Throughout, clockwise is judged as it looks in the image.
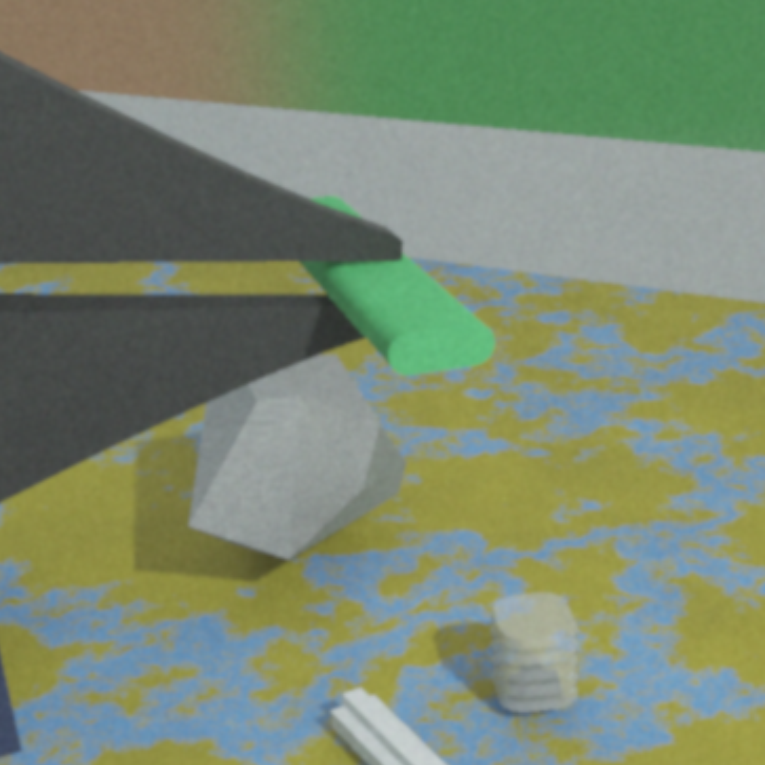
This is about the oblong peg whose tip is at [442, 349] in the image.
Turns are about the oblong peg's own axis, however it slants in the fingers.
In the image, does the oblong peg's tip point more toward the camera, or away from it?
Toward
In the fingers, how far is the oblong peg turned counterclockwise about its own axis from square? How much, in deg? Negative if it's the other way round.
7
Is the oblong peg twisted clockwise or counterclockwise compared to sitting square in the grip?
Counterclockwise
